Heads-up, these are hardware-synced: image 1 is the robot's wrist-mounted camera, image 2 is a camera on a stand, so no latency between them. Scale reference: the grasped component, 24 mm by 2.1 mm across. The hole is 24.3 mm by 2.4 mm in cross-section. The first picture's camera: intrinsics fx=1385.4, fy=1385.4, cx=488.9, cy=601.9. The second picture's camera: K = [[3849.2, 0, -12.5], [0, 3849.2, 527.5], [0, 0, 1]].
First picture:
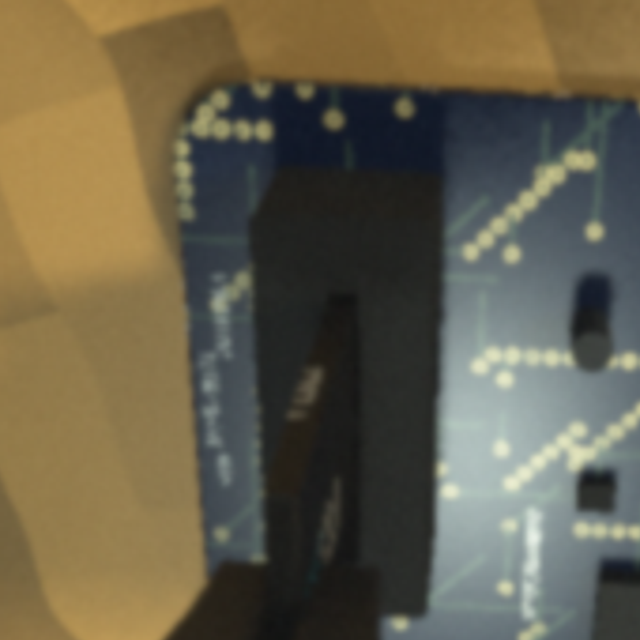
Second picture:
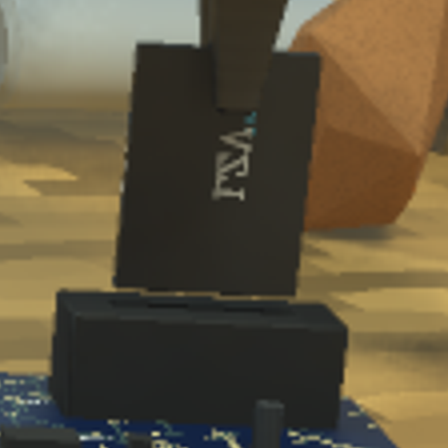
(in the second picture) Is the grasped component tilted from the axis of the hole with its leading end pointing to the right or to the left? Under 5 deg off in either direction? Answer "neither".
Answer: neither

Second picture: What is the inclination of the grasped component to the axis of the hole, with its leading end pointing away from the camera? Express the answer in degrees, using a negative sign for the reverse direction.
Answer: 0.0
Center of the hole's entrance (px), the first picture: [344, 434]
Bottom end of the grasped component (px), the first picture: [342, 445]
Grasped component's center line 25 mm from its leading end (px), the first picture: [301, 607]
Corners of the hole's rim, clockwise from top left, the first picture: [327, 292], [358, 294], [360, 561], [332, 560]
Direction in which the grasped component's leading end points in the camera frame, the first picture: [0.02, -0.53, 0.85]
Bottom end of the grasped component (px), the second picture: [204, 292]
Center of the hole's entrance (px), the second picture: [202, 307]
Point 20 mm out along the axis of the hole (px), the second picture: [218, 156]
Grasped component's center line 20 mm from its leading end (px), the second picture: [219, 140]
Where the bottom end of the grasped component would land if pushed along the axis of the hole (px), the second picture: [202, 307]
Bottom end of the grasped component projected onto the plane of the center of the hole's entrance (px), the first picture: [344, 434]
